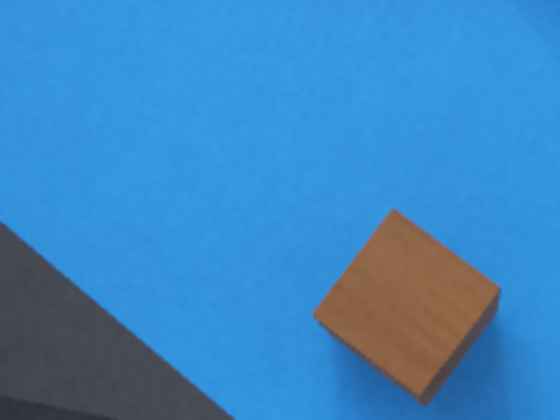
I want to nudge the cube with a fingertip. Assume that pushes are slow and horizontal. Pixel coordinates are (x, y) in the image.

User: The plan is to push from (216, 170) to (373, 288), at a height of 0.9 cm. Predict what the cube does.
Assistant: It slides along with almost no turn.

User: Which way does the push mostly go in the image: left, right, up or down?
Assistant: right
